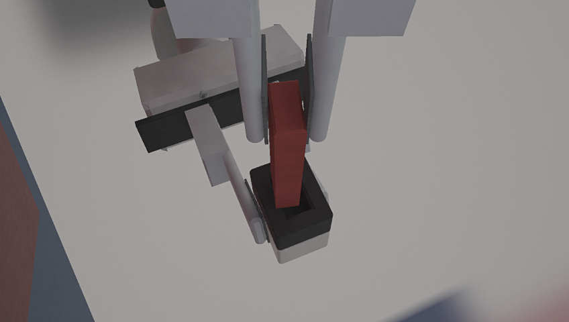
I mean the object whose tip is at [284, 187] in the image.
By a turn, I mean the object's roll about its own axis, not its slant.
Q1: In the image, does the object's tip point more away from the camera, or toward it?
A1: away
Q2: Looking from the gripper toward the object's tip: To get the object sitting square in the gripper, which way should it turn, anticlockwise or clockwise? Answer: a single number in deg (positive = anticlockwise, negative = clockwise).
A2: -6.7
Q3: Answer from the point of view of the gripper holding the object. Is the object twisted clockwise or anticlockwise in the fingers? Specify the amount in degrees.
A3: anticlockwise, 6.7°
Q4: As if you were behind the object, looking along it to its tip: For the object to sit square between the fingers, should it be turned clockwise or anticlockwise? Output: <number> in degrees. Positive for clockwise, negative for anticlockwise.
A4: 6.7
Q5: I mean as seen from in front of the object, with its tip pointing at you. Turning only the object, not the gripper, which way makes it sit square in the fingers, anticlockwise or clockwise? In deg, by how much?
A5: anticlockwise, 6.7°
